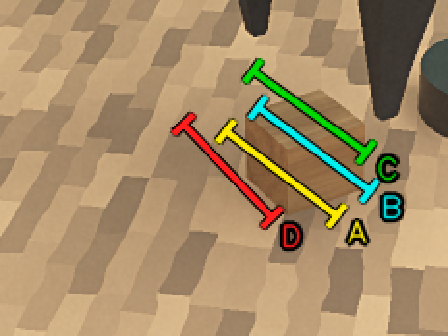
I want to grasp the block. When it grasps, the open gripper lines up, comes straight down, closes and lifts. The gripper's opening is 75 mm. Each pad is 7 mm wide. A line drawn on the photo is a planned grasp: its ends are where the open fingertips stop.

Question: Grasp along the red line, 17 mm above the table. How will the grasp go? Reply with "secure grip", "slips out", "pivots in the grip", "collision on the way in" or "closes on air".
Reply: closes on air
